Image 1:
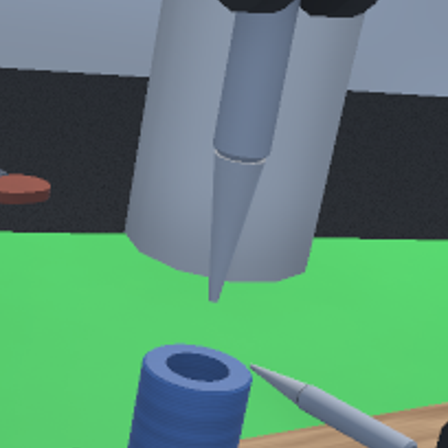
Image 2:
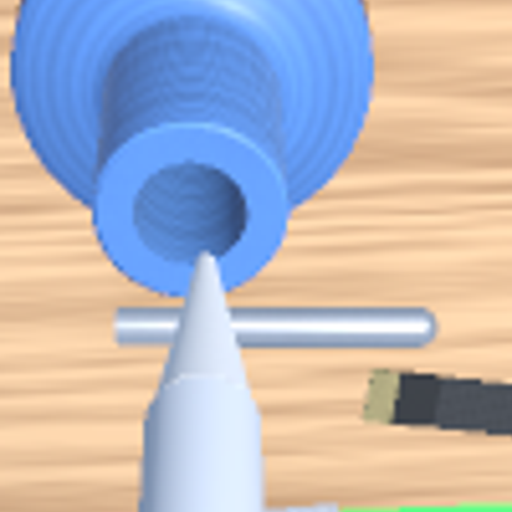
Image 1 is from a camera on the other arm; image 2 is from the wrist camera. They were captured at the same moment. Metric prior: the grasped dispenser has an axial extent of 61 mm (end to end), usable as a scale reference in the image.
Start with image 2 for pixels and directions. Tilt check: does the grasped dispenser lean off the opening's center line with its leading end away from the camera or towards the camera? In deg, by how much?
0°

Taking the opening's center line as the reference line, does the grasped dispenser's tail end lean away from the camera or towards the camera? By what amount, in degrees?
0°
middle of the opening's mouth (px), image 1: (197, 366)
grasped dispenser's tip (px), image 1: (213, 300)
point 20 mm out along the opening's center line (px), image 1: (221, 239)
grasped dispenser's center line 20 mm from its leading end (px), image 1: (237, 168)
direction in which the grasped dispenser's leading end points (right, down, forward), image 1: [-0.14, 0.90, 0.40]
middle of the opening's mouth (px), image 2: (190, 214)
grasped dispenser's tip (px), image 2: (205, 261)
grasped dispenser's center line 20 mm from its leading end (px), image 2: (203, 402)
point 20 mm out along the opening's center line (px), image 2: (188, 339)
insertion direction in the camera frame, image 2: [0.00, -0.56, 0.83]
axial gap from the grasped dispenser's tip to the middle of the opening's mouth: 10.0 mm
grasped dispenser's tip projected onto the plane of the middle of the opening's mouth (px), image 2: (205, 202)
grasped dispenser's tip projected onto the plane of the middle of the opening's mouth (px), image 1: (201, 362)
